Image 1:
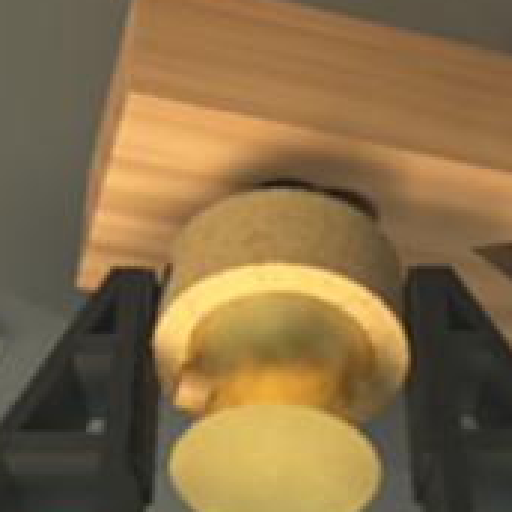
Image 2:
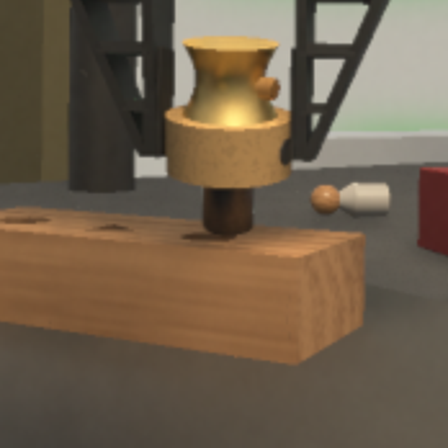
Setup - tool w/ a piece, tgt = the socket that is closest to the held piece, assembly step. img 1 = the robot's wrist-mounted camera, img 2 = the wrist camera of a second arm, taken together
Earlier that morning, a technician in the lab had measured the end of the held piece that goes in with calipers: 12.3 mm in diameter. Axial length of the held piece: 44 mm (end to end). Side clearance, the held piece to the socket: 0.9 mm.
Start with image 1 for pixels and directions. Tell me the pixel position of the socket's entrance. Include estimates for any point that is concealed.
(329, 220)
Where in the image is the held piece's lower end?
(286, 212)
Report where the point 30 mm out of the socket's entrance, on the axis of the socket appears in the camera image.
(336, 406)
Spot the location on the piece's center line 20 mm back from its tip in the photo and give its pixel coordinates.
(281, 315)
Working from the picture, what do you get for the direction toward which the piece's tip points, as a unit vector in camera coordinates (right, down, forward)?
[0.03, -0.71, 0.71]
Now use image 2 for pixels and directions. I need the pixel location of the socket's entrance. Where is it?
(208, 236)
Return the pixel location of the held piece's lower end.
(228, 226)
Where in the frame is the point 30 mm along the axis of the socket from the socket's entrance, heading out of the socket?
(210, 114)
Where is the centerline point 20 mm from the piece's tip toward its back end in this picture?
(229, 145)
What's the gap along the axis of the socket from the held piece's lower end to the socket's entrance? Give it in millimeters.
3 mm
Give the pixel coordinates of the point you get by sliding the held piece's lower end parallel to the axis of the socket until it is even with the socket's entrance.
(228, 241)
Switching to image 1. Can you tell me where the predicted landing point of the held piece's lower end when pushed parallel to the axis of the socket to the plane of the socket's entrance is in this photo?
(286, 192)
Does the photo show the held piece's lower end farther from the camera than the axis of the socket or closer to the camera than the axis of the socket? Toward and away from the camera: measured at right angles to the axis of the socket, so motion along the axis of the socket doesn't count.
closer
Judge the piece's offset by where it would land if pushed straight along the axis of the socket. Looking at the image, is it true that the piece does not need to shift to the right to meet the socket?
No
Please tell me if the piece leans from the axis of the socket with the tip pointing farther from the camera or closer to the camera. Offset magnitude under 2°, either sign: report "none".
farther
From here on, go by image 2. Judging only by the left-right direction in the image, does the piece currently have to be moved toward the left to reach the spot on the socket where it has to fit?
Yes
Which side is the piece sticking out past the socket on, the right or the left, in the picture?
right
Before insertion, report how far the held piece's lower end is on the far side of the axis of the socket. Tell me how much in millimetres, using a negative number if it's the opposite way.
-7
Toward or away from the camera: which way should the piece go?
Away from the camera
